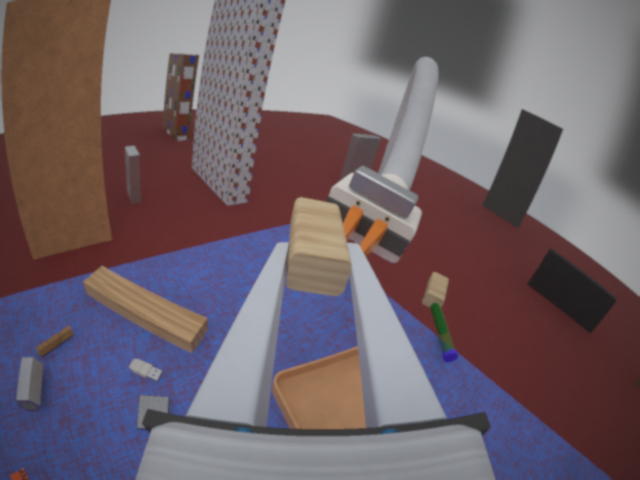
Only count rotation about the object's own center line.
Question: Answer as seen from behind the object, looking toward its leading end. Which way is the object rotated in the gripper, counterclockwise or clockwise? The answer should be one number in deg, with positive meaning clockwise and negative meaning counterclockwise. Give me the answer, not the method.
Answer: 12
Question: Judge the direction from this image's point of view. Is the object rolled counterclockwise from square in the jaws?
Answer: No
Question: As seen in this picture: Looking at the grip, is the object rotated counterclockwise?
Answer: No
